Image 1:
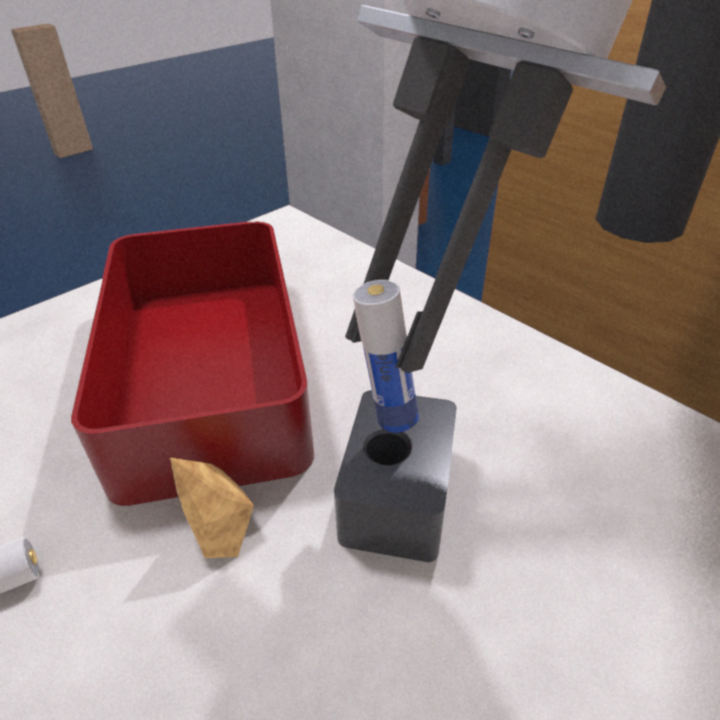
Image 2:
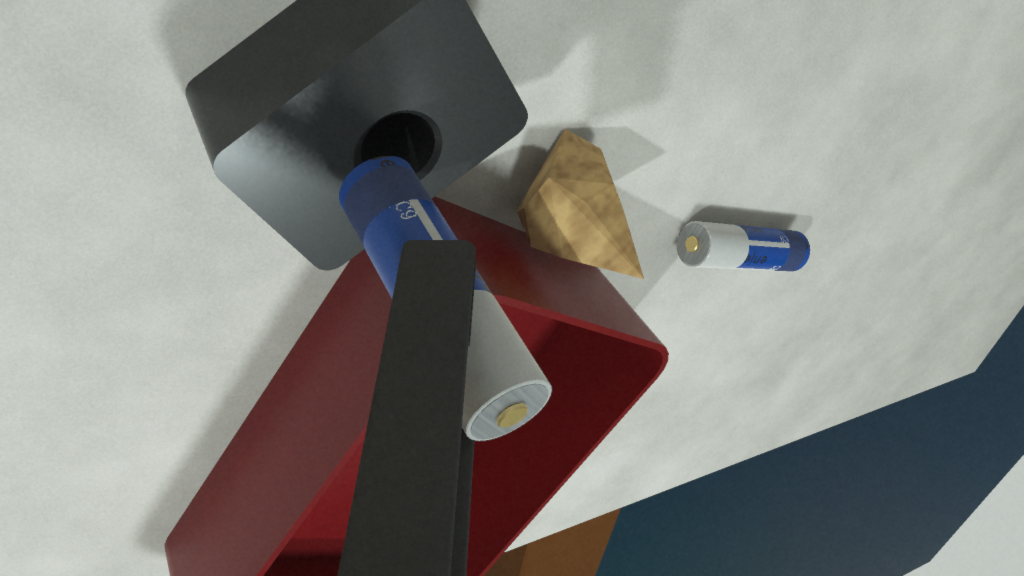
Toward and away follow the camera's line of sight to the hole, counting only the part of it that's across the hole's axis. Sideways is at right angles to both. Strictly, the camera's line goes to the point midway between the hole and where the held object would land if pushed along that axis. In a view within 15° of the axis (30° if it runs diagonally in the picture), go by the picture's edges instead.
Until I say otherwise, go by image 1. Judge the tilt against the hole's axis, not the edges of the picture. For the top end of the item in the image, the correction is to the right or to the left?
right

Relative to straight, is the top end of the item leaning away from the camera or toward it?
It leans 4 degrees away from the camera.

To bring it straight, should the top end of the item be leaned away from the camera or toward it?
Lean it 4 degrees toward the camera.

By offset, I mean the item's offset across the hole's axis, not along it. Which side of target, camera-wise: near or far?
Far.

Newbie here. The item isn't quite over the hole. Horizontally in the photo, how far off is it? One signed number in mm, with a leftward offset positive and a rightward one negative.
-4 mm

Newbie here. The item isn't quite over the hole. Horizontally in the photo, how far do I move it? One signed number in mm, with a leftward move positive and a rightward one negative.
+4 mm

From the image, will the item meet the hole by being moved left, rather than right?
Yes
